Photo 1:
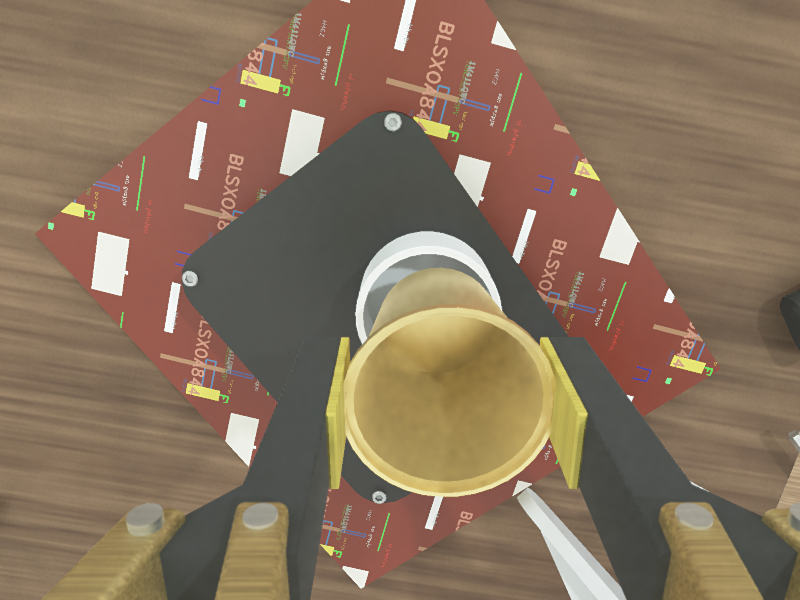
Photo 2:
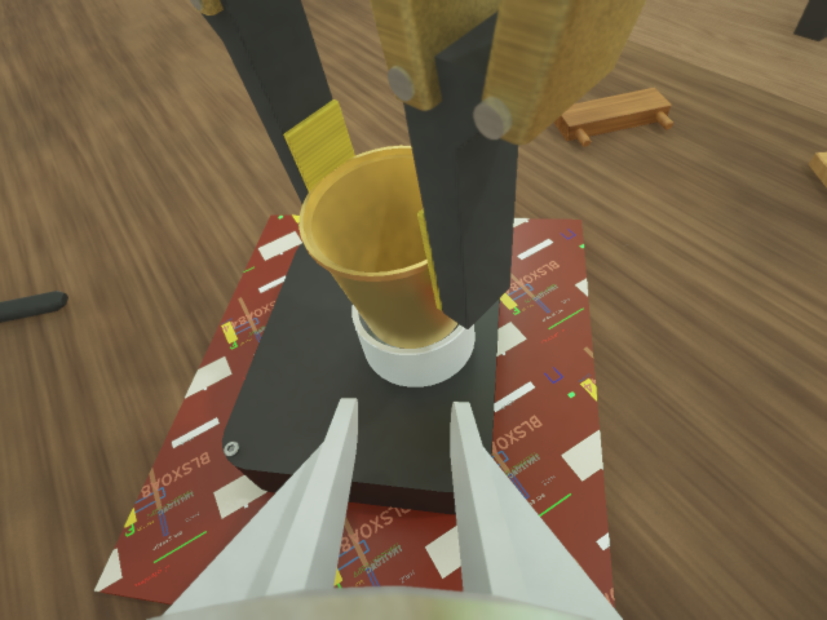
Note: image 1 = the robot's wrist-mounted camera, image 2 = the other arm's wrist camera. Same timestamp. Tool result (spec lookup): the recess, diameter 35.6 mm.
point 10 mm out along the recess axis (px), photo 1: (430, 330)
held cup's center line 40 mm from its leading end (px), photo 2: (389, 215)
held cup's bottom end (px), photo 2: (414, 305)

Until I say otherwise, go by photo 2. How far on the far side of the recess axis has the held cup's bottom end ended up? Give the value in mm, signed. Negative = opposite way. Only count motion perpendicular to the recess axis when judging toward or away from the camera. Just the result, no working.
-2.4

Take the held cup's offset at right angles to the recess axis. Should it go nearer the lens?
No
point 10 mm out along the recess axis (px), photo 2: (408, 282)

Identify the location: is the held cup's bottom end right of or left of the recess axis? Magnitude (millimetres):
right, 0.6 mm
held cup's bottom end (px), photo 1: (437, 322)
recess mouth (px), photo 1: (428, 317)

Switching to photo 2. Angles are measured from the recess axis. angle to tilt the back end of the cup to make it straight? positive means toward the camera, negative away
-3°
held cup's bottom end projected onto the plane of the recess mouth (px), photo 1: (437, 321)
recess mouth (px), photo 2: (412, 302)

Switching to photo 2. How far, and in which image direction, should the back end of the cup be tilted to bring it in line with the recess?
3° to the right

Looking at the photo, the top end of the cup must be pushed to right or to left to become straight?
right
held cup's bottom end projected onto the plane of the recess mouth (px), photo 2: (414, 308)

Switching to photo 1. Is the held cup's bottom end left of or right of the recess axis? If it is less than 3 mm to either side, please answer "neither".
neither

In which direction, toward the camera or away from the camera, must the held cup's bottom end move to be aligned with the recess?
toward
